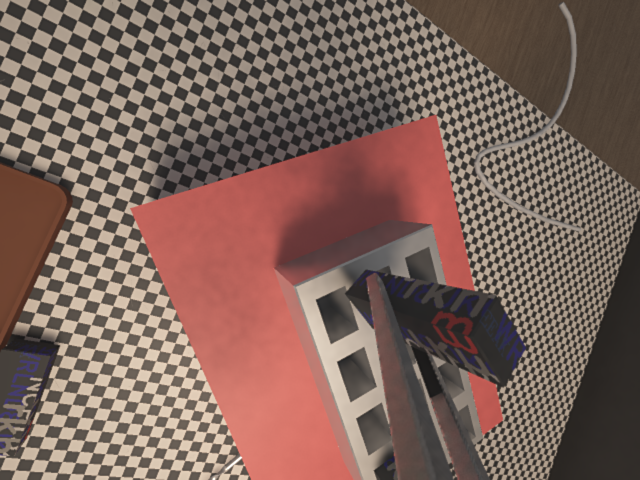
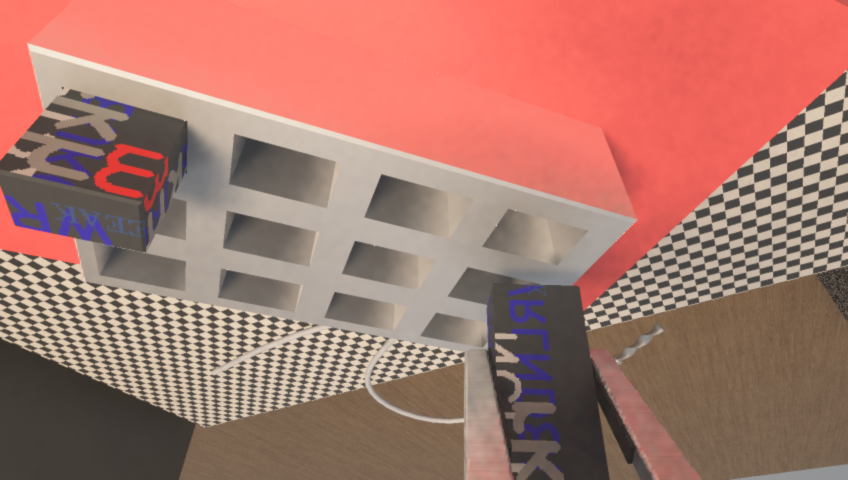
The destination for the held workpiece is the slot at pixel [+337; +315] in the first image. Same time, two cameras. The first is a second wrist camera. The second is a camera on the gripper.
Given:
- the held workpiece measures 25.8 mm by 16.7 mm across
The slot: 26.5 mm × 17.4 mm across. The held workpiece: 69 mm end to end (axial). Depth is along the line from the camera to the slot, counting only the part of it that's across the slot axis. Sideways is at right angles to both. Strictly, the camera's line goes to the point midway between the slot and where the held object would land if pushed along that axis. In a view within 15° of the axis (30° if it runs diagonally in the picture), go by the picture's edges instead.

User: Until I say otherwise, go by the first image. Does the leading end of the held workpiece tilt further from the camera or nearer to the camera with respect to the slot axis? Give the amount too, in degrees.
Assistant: 4° nearer

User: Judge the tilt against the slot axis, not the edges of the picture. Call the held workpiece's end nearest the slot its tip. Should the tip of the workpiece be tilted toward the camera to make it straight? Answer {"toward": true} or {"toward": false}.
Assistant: {"toward": false}

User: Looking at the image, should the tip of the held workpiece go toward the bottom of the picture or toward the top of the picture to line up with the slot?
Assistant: down

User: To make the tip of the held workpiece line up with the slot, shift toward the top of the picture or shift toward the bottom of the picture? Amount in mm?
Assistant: 16 mm down

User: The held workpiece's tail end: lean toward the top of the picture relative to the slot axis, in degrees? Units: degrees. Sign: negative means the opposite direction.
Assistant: 8

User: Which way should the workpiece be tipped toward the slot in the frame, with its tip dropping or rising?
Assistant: rising

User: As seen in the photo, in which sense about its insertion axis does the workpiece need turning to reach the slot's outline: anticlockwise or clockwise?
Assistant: clockwise

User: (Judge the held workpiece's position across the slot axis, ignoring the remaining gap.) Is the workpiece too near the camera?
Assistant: No

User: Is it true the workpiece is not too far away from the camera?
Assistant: No

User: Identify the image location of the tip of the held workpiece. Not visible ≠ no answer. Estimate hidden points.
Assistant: (368, 298)

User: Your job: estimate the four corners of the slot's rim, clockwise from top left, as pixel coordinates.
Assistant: (315, 299), (345, 285), (359, 329), (330, 344)

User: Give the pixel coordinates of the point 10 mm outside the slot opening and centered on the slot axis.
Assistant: (346, 321)

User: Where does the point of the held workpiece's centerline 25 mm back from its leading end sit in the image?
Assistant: (403, 310)

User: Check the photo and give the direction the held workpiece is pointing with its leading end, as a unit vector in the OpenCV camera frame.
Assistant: [-0.49, -0.02, 0.87]

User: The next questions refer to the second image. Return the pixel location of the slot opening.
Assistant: (534, 238)

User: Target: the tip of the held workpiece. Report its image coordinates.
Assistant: (530, 296)

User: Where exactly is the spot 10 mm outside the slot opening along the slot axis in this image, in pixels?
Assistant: (539, 264)

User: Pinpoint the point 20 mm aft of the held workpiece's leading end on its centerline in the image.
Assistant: (536, 358)

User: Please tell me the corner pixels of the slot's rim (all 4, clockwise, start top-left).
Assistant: (508, 208), (588, 230), (557, 265), (481, 246)

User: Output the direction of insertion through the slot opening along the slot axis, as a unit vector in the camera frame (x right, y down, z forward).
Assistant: [0.00, -0.75, 0.66]

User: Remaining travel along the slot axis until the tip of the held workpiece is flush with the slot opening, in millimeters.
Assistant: 10 mm

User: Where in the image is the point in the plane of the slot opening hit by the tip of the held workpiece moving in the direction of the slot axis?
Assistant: (526, 271)

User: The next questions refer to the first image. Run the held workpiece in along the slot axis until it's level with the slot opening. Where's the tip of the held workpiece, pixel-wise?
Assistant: (359, 293)
